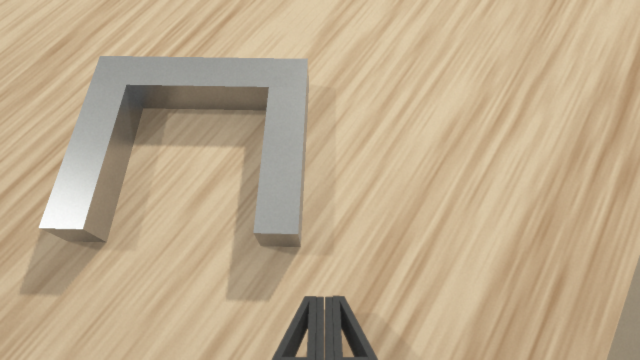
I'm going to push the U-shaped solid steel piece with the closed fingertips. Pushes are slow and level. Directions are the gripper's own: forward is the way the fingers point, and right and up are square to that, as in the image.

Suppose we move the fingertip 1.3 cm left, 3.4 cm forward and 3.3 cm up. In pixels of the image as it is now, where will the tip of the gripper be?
[289, 178]

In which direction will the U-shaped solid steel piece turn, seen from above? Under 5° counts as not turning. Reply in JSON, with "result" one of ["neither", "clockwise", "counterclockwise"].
{"result": "counterclockwise"}
